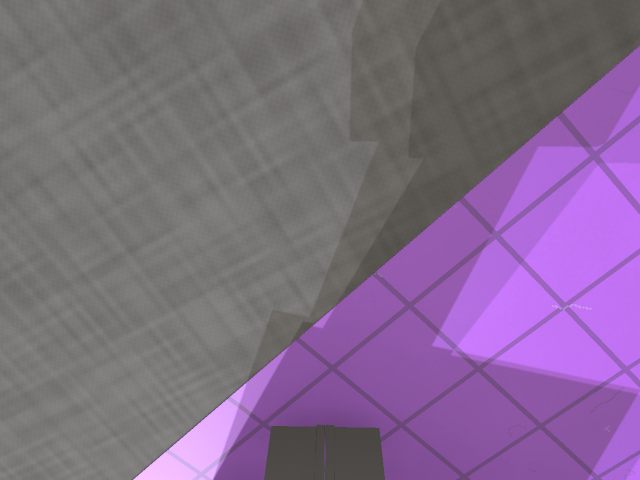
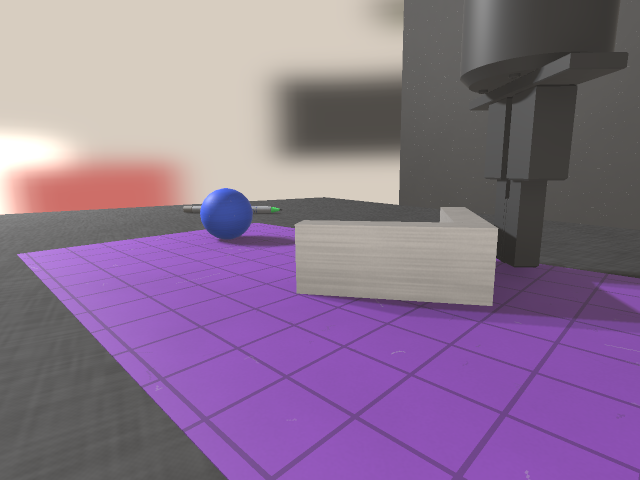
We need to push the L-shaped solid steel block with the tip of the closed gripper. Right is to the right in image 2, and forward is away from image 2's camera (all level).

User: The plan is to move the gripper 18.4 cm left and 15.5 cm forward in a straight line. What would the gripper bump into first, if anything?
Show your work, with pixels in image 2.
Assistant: Path of the gripper's tip: [513, 262] to [242, 226]
Height above the table: 0.4 cm to 0.4 cm
After 1.6 cm, a finger hits the L-shaped solid steel block at [466, 208].
Answer: The L-shaped solid steel block
